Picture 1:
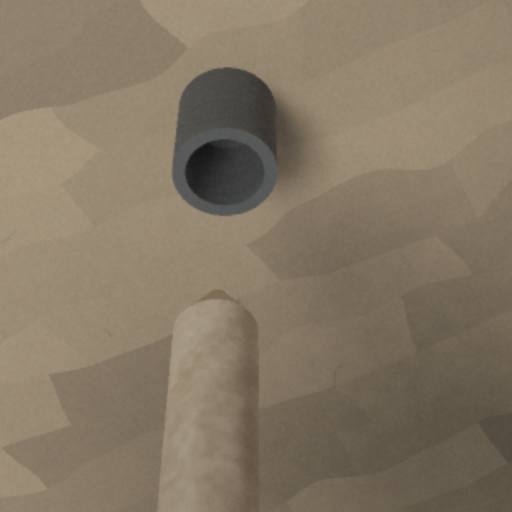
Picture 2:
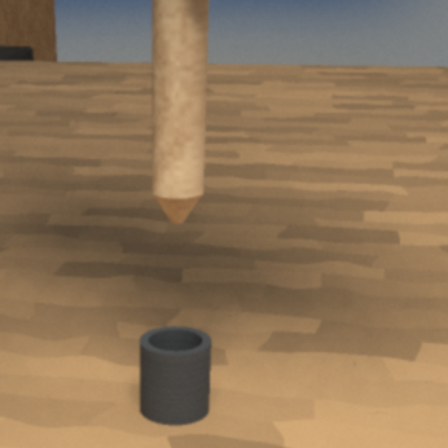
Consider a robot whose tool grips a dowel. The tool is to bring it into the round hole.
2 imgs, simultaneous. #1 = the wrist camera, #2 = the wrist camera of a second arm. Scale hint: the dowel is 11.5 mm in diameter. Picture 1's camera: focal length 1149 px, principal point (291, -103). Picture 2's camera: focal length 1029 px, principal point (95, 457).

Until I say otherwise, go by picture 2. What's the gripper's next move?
It's lined up and straight, so guide it straight in.
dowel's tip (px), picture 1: (217, 296)
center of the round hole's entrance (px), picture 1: (224, 172)
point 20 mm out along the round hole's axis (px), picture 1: (221, 254)
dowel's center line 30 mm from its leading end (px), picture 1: (209, 479)
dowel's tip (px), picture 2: (177, 221)
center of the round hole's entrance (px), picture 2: (175, 340)
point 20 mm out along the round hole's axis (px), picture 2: (176, 260)
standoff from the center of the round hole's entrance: 29.2 mm
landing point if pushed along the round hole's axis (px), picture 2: (175, 340)
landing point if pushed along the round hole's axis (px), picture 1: (222, 170)

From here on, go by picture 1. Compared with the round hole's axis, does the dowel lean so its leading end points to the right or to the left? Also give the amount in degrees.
0°
